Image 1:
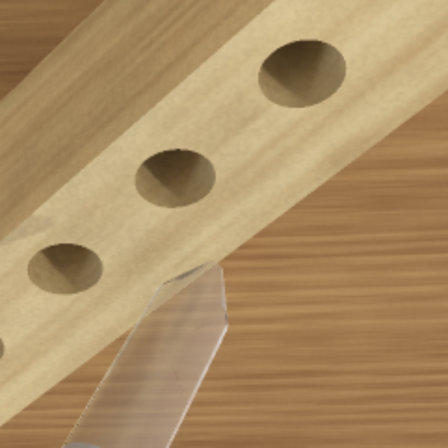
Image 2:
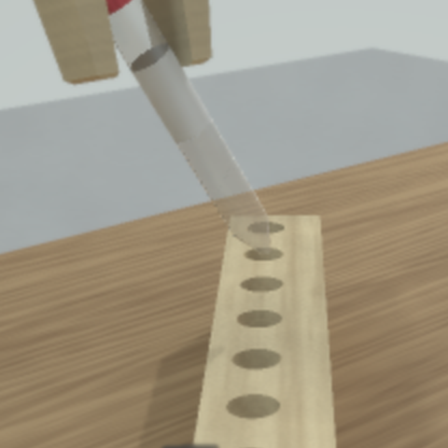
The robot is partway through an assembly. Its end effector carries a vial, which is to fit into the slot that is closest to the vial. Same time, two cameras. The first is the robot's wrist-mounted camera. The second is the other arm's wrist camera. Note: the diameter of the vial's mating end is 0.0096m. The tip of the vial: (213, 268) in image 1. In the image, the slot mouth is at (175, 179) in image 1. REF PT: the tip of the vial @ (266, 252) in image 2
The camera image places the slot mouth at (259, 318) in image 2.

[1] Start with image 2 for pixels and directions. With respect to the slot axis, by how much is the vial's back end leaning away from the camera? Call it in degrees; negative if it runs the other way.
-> -12
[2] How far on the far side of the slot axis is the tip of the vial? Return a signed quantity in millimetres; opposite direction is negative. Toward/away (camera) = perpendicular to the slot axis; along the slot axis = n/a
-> 2.0
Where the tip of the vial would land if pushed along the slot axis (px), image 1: (197, 178)
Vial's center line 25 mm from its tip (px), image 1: (137, 408)
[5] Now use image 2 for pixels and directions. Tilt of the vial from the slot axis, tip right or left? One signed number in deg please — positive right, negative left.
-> 26
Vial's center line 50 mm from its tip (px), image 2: (156, 68)
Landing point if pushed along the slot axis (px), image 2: (269, 315)
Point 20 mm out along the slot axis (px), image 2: (255, 240)
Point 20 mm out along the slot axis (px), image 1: (192, 292)
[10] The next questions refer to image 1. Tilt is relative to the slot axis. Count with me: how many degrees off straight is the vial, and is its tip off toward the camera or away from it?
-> 13 degrees, away from the camera.
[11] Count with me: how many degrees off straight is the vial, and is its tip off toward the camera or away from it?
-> 13 degrees, away from the camera.
